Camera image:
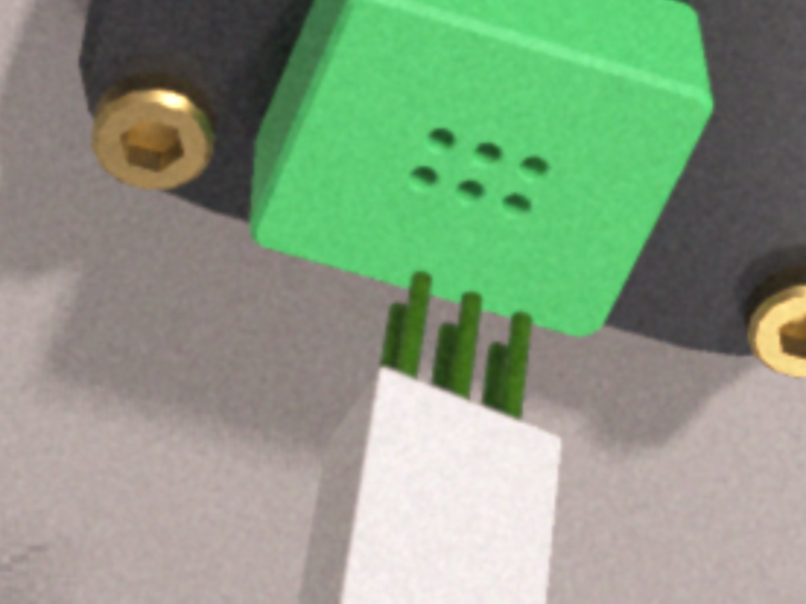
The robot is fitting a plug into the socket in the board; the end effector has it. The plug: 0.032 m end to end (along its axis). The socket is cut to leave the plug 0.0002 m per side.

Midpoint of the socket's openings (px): (478, 174)
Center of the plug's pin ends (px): (460, 313)
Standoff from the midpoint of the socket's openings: 13 mm
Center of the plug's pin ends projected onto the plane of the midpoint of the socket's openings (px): (455, 132)
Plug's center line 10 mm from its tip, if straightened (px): (465, 477)
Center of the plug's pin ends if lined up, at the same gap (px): (485, 357)
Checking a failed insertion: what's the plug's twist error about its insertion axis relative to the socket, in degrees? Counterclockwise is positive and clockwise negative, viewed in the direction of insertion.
-4°
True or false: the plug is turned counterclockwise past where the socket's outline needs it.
False
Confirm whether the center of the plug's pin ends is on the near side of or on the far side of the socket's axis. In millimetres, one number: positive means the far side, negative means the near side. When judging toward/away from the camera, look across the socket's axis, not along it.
-3
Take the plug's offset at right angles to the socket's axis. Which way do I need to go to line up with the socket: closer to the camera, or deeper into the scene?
Deeper into the scene.
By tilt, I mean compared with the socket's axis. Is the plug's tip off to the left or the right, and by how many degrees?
The right, 8°
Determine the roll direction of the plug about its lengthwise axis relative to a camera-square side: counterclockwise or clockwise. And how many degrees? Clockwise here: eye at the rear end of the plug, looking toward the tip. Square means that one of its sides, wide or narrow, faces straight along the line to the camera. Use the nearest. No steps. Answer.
Clockwise, 19 degrees
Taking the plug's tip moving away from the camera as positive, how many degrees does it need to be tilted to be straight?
9°
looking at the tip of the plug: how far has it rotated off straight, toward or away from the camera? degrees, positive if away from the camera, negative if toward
-9°
